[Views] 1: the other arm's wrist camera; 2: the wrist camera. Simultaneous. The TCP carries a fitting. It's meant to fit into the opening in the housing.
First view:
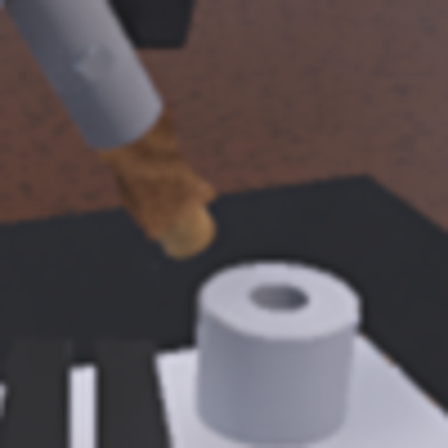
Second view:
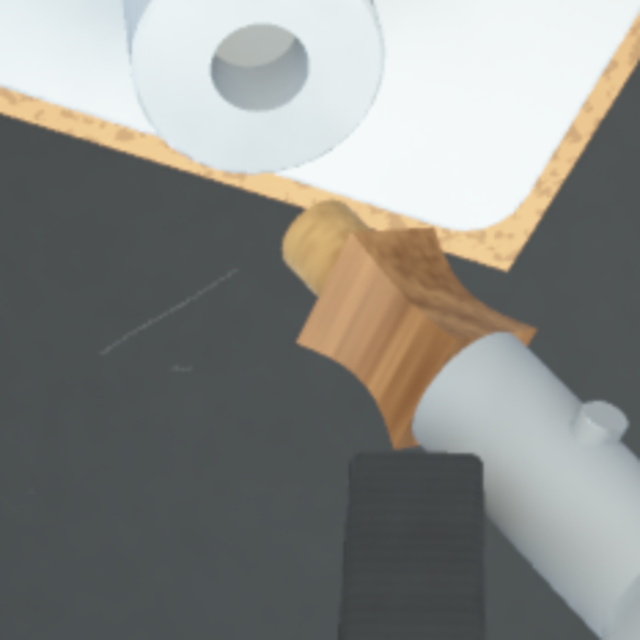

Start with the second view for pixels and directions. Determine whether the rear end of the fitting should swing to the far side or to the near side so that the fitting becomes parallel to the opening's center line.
near side

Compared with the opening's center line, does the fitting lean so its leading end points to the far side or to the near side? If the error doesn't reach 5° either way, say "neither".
near side

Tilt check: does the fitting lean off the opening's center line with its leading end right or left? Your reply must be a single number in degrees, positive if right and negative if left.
-26

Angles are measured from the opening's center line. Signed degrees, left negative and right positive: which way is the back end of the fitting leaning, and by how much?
+26°

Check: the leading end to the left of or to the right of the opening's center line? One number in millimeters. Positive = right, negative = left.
1.3

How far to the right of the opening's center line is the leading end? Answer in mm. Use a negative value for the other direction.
1.3

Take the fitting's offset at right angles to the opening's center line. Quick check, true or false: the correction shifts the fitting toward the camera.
True
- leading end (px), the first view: (190, 239)
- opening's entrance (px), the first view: (278, 297)
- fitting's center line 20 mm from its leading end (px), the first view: (116, 110)
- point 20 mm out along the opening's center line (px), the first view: (292, 136)
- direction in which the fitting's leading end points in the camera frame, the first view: [0.44, 0.63, 0.64]
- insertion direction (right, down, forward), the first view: [-0.01, 0.85, 0.53]
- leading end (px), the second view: (314, 232)
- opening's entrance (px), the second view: (260, 68)
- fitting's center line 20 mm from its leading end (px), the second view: (476, 400)
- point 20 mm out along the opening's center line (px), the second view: (294, 226)
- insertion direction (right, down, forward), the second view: [-0.17, -0.70, 0.69]
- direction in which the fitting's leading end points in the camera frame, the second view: [-0.61, -0.68, 0.42]
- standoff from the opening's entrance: 4.8 mm
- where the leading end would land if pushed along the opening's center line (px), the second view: (306, 196)
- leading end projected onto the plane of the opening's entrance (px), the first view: (188, 274)
